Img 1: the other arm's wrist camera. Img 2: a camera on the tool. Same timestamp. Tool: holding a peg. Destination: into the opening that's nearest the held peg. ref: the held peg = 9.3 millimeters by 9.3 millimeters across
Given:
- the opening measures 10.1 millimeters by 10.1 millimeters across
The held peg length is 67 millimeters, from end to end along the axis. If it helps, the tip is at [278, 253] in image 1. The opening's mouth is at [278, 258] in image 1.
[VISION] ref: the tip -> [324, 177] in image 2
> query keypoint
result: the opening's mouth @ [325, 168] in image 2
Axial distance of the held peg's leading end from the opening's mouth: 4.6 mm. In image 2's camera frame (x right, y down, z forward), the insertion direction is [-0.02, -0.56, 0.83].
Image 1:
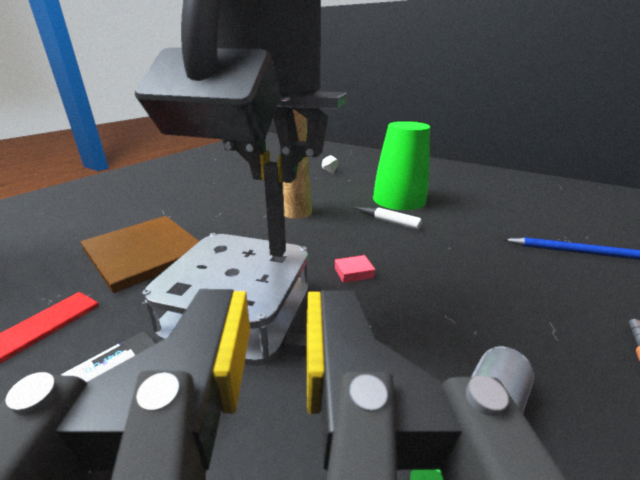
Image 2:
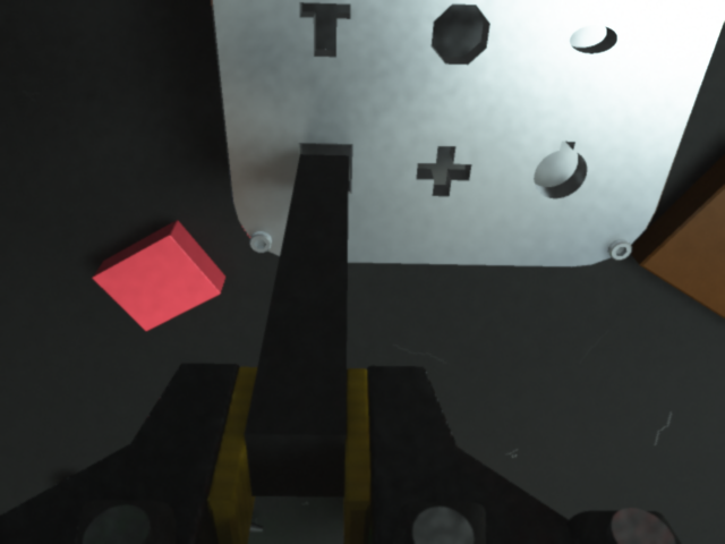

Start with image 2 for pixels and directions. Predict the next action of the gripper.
It's lined up and straight, so slide it straight in.
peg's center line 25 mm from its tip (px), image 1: [276, 222]
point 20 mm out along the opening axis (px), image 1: [277, 234]
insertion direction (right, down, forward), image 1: [0.00, 0.88, 0.48]
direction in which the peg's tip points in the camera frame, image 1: [0.00, 0.88, 0.48]
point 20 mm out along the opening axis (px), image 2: [321, 215]
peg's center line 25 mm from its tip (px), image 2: [318, 243]
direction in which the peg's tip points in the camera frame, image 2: [-0.02, -0.56, 0.83]
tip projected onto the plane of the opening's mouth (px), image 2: [325, 168]
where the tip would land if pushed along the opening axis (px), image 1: [278, 258]
